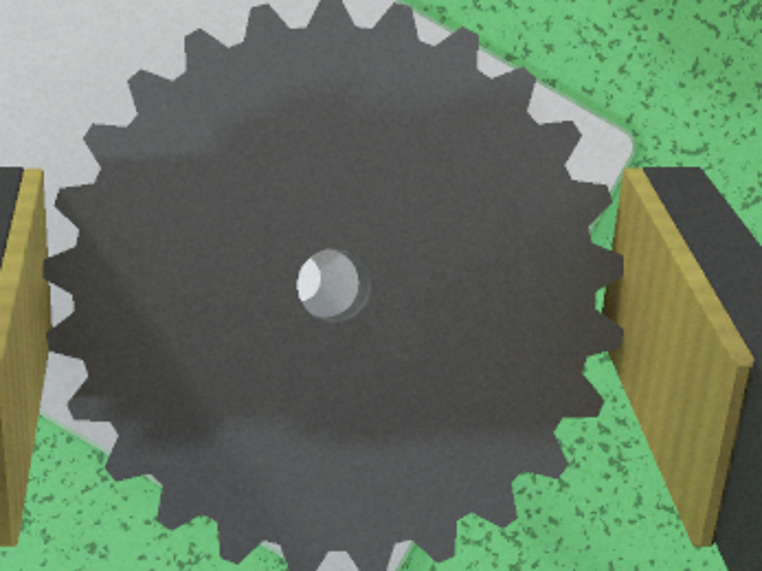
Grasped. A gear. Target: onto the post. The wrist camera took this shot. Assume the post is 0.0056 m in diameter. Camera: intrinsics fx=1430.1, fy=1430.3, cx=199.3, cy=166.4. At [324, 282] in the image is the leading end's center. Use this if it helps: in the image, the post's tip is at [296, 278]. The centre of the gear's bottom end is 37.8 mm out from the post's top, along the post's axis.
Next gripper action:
It's lined up and straight, so guide it straight on.
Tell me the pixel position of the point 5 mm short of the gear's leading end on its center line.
[329, 284]
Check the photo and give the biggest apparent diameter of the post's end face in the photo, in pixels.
48 px
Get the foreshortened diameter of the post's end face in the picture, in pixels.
47 px
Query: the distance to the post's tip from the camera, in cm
16.8 cm
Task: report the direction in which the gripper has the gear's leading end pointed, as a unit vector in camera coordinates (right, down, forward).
[0.00, 0.06, 1.00]
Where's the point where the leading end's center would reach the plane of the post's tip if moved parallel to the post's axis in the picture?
[296, 275]
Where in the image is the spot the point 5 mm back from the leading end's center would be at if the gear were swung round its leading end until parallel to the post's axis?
[329, 284]
